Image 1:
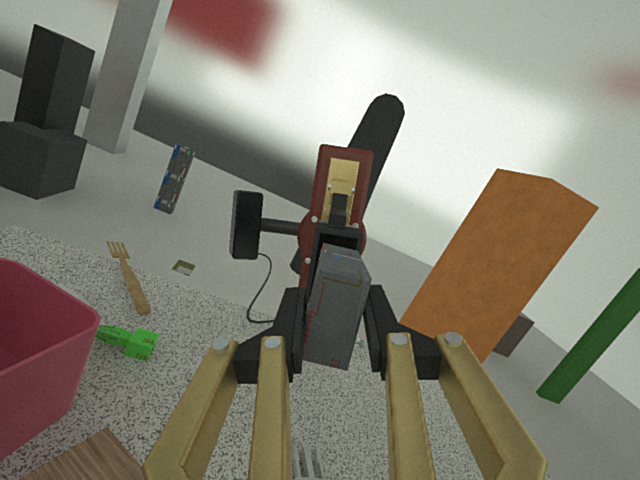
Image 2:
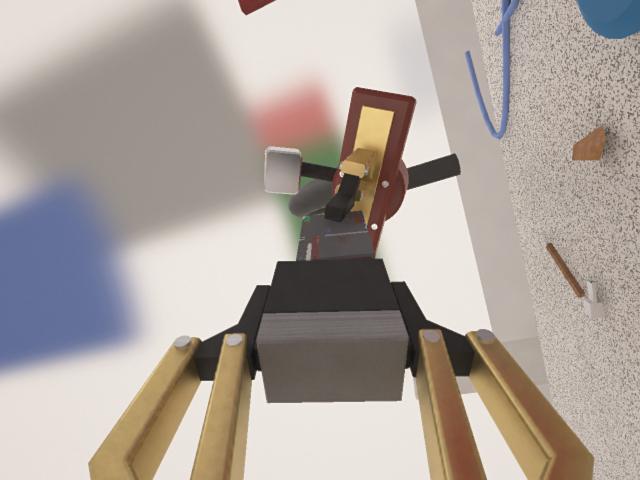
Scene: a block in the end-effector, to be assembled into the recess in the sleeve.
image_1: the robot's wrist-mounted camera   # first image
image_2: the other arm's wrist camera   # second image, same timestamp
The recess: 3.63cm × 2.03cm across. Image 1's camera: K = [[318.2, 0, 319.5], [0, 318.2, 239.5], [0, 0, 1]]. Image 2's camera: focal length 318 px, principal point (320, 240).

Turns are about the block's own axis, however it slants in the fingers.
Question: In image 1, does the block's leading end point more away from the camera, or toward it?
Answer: away
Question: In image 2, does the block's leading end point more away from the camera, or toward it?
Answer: toward
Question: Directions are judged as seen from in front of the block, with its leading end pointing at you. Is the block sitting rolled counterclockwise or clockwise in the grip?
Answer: counterclockwise
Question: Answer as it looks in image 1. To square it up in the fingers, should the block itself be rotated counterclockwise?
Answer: yes
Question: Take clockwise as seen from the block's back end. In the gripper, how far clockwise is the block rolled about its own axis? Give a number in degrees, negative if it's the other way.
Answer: 16
